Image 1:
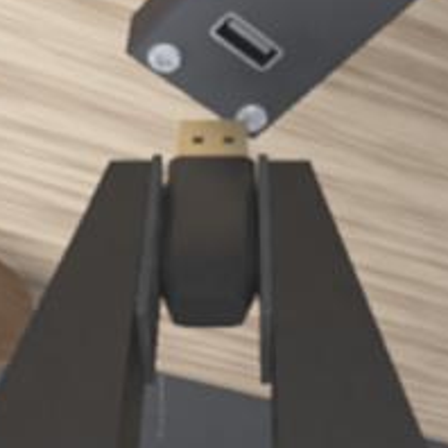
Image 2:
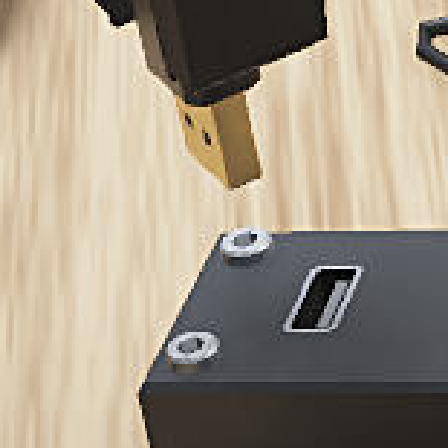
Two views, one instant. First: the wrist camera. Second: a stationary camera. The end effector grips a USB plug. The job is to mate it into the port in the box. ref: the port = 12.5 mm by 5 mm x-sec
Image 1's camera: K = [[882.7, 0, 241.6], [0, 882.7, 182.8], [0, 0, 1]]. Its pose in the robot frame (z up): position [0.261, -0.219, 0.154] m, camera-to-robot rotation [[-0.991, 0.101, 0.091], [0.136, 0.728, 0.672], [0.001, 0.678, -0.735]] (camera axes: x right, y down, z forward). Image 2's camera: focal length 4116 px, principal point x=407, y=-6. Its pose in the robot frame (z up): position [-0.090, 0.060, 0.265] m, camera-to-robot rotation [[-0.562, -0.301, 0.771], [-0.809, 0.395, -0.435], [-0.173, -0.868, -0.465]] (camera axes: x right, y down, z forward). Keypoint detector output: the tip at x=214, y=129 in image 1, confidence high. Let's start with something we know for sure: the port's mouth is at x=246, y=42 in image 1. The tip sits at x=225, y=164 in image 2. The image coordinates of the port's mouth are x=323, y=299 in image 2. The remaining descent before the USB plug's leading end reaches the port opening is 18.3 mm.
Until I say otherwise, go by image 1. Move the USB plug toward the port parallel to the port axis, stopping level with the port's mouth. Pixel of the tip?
x=216, y=69
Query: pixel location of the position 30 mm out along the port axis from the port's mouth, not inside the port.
x=247, y=145
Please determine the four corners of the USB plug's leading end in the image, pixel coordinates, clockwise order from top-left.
x=179, y=119, x=248, y=119, x=247, y=138, x=181, y=138
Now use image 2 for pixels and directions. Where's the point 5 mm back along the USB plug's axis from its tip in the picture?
x=216, y=127
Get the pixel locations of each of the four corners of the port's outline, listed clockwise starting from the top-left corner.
x=317, y=269, x=357, y=269, x=329, y=329, x=288, y=329
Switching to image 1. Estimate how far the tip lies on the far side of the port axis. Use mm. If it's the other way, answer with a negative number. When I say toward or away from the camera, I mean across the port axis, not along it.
+6.2
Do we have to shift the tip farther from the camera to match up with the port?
No
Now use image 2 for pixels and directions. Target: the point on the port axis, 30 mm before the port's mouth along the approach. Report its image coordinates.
x=274, y=77
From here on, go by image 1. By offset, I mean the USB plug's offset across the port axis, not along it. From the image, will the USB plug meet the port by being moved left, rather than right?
No
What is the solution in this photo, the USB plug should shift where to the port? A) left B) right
B
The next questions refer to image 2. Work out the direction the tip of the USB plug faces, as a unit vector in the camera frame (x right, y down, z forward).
[0.18, 0.87, 0.47]
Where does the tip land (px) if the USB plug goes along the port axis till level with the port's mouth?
x=255, y=298
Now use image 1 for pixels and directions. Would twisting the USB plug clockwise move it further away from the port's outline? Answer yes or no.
No
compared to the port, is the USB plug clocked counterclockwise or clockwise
counterclockwise
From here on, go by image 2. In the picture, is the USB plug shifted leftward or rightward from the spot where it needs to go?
It's shifted leftward.
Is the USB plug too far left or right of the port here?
left
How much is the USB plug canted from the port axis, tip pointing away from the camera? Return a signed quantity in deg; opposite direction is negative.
0
